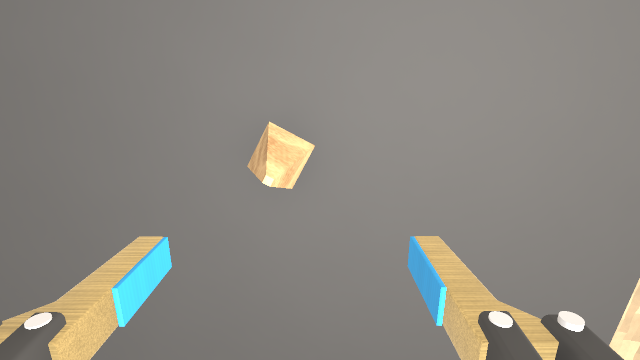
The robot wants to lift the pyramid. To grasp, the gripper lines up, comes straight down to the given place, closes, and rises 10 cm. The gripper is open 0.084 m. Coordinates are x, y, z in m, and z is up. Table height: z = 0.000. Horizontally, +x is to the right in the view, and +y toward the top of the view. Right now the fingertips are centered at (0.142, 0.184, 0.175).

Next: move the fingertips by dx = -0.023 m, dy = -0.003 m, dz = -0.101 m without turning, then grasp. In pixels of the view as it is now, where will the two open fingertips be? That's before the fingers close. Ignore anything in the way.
(201, 180) and (331, 180)

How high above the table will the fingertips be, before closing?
0.074 m

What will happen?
It's held firmly, and lifts cleanly.
